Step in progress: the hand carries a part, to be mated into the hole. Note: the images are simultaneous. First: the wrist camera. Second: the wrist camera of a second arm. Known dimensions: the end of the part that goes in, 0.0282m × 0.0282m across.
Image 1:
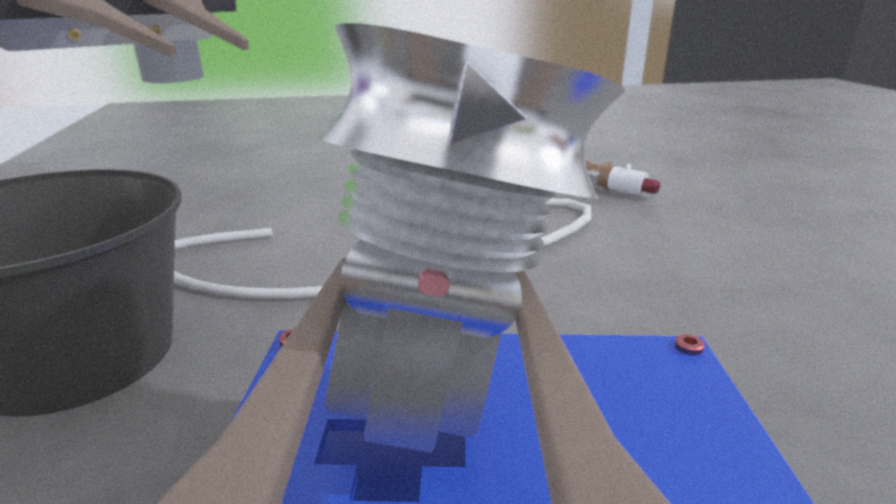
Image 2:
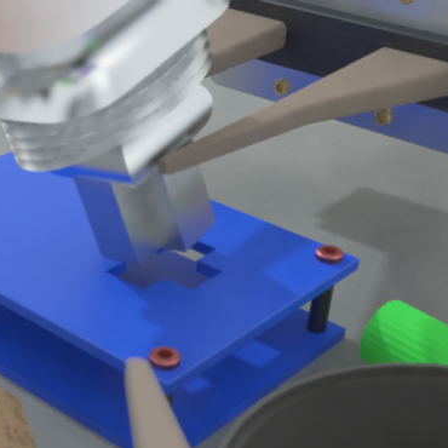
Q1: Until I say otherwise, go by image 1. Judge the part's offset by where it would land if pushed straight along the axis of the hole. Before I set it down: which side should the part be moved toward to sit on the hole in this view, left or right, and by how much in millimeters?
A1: Left, 2.0 millimeters

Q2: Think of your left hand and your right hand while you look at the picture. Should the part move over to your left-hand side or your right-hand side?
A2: It should move over to the left-hand side.

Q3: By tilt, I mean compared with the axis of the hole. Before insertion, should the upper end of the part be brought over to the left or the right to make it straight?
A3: left

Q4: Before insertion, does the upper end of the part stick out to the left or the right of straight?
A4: right

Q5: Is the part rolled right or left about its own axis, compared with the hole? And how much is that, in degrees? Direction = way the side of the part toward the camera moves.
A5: Right, 1°

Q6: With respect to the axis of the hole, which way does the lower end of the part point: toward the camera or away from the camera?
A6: Toward

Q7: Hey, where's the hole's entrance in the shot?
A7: (393, 441)

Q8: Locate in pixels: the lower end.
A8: (402, 410)

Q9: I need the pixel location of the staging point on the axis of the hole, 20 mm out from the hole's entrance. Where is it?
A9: (388, 358)

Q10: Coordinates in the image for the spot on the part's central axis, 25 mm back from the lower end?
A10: (428, 286)

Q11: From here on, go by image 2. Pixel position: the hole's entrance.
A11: (161, 259)

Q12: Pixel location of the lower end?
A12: (156, 230)

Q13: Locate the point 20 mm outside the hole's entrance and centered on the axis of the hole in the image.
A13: (167, 186)

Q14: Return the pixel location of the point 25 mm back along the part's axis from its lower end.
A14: (127, 141)

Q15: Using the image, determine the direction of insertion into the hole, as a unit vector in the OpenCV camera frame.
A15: [0.00, 0.82, 0.57]

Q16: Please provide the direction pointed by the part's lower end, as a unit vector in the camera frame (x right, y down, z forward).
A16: [0.32, 0.76, 0.57]

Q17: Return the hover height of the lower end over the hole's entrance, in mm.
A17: 7.6 mm

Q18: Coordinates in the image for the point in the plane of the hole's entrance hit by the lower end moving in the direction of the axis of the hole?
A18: (154, 257)

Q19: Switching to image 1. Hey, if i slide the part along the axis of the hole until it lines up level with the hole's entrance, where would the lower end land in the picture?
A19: (403, 440)
